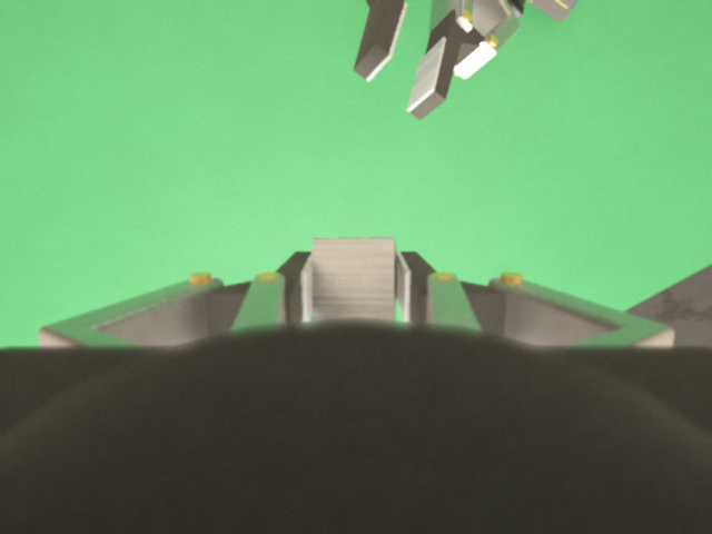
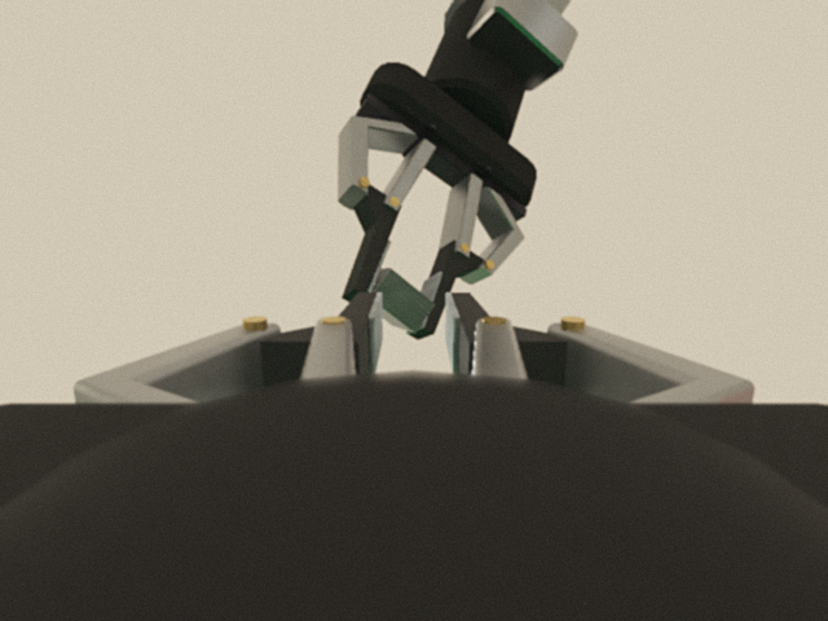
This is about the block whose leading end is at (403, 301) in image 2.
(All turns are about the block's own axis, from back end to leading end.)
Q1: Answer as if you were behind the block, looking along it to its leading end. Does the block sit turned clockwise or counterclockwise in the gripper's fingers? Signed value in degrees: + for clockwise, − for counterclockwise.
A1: -8

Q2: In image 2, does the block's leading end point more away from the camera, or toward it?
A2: toward

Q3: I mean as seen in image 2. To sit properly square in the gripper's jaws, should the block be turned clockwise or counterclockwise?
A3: counterclockwise

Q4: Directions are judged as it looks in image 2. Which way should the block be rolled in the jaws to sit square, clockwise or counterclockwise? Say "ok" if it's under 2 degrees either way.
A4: counterclockwise

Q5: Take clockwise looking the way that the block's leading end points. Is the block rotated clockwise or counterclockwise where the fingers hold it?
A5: counterclockwise
